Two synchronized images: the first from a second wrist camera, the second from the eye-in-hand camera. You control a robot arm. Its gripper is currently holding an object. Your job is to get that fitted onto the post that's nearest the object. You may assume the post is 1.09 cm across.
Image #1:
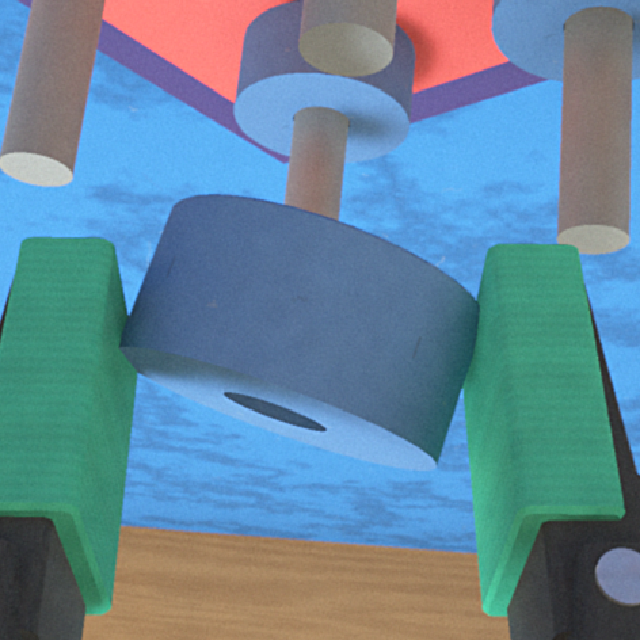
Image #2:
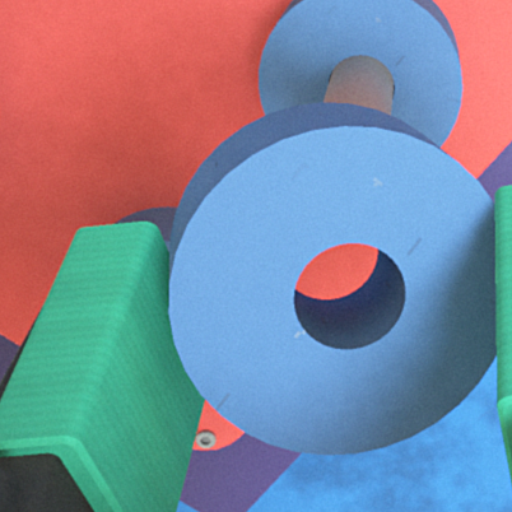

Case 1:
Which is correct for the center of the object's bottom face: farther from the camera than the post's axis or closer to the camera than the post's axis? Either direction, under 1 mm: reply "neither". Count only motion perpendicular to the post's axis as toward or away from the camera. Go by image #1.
Closer
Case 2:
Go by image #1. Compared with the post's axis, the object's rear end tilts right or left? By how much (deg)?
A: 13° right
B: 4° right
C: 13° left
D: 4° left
C
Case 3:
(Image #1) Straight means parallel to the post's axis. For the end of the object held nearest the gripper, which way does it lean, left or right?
left
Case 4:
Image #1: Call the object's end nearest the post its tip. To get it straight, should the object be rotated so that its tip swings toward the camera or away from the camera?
Away from the camera
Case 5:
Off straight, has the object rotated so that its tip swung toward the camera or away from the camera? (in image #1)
Toward the camera
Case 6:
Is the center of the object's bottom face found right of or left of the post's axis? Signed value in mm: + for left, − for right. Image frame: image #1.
0
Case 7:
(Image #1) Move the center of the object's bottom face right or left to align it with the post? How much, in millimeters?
0 mm
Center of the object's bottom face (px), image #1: [326, 269]
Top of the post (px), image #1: [345, 50]
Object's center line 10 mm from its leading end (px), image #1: [295, 356]
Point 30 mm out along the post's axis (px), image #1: [319, 292]
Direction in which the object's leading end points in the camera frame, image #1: [0.33, -0.92, 0.21]
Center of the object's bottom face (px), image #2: [328, 252]
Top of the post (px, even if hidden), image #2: [346, 160]
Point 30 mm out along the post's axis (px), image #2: [329, 248]
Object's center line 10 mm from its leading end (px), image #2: [341, 278]
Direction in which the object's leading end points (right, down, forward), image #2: [-0.31, -0.25, 0.92]
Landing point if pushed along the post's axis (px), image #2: [345, 170]
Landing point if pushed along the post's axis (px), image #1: [350, 44]
